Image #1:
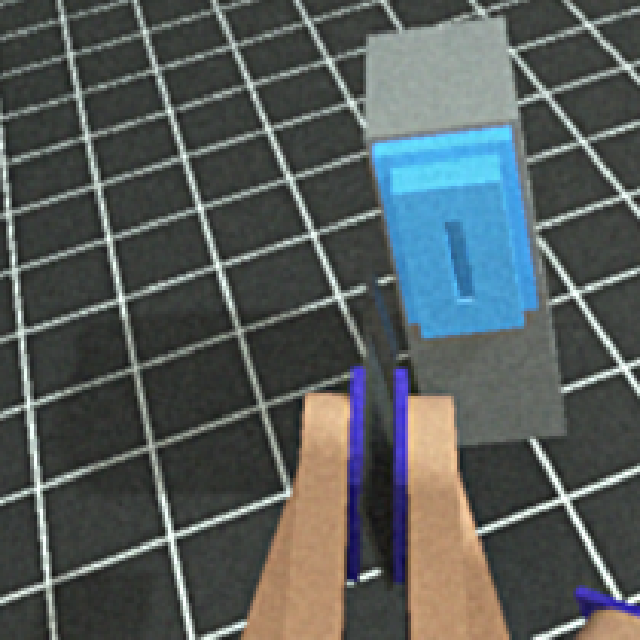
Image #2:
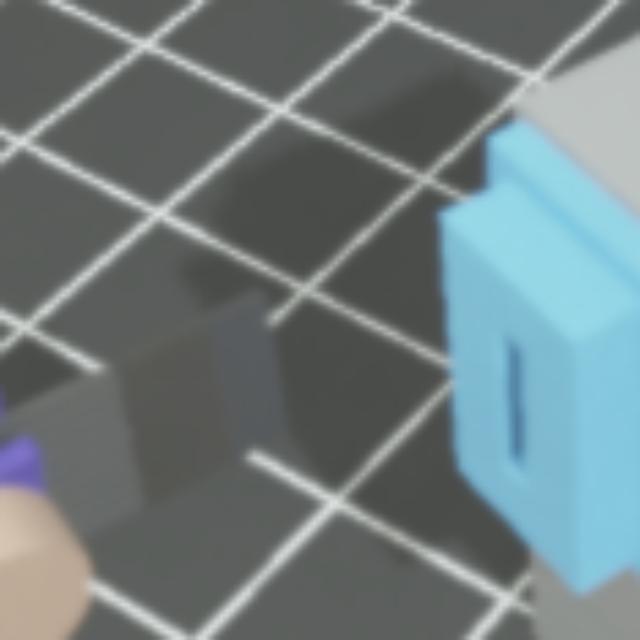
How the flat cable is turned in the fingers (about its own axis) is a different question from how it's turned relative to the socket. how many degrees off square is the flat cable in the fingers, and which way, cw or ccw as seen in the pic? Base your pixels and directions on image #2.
15° ccw
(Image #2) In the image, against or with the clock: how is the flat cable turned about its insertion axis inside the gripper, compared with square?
against the clock
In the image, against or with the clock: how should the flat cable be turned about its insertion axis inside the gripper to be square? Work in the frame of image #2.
with the clock
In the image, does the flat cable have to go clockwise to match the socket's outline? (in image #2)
Yes.
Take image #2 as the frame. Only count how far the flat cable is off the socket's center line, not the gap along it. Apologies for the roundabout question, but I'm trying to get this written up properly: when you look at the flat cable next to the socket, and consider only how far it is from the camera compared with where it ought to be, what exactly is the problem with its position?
It's too far from the camera
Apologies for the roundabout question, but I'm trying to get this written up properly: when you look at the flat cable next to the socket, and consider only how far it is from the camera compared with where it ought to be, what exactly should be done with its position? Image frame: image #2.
Move it closer to the camera
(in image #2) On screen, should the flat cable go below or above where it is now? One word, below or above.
below
